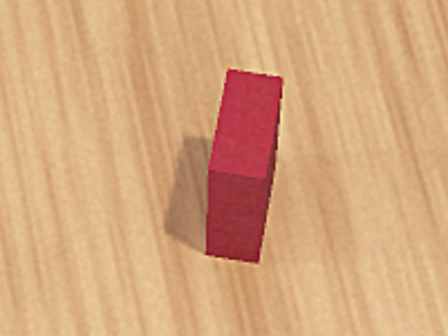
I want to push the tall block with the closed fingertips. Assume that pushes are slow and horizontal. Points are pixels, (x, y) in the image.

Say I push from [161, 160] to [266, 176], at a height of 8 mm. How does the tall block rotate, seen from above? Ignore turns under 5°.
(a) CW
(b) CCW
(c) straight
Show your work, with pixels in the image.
In the image, it goes mostly right.
The center of mass is at [243, 168]. Projected to the push's height, it's at [241, 200].
The push's line passes above the center of mass.
Pushing right, above the center of mass, turns it clockwise.
Answer: a
